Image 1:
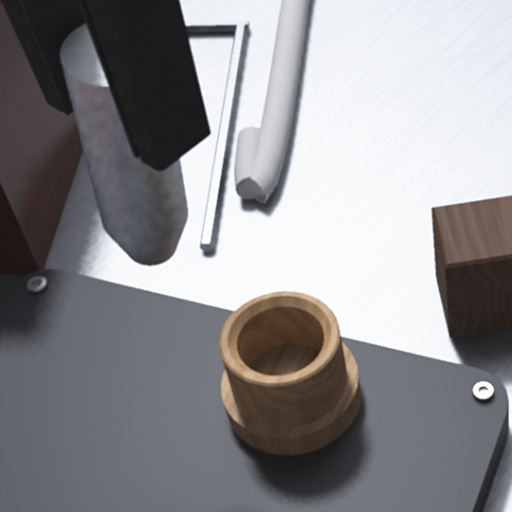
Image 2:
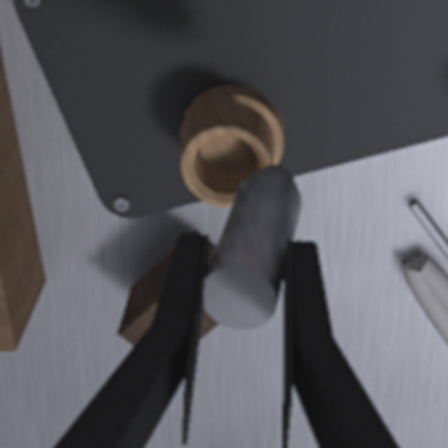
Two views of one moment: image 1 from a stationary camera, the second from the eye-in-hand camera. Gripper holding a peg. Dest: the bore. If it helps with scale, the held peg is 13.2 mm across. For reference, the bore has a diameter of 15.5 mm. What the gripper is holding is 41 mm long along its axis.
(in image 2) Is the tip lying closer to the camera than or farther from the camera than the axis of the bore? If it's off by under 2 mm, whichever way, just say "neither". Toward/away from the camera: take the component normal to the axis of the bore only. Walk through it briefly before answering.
Image 2: tip at [275, 181], bore at [226, 168]
Image 1: tip at [152, 246], bore at [279, 335]
Let g be the gap along the axis, d the offset away from image 2's camera, and s the offset to the right in image 2
s ≈ 10.9 mm
In image 2 it looks 0.7 mm out along the axis: 0.47 g + 0.88 d - 0.04 s = 0.7
In image 1 it looks -16.4 mm across the axis (right is positive): 0.86 d - 0.52 s = -16.4
Solving: g = 25.8 mm, d = -12.5 mm
So: closer

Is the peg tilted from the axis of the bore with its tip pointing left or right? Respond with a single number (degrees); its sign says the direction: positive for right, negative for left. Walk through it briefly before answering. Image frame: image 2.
Tip at [275, 181]
30 mm back along its center line: [250, 262]
If it were straight, that would be at [267, 260]
The difference has a component of 16.4 px left
At about 5.58 px/mm, that's 16.4 / 5.58 = 2.9 mm
Its tail end leans asin(2.9 / 30) = 6° that way, so its tip points right
So: 6

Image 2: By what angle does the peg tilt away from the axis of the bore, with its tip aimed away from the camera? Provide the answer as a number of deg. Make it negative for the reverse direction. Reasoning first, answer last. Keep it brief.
If it were straight, the peg would be seen about 29° from end-on
It's seen about 31° from end-on
Its tail end leans 31 - 29 = 2° farther from the camera, so its tip points closer to the camera
So: -2
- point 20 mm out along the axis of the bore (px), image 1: [262, 261]
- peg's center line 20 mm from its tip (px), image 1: [134, 161]
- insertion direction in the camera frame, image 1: [0.01, 0.62, 0.79]
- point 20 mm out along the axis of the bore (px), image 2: [217, 211]
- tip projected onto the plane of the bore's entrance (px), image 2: [280, 126]
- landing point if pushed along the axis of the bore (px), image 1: [184, 344]
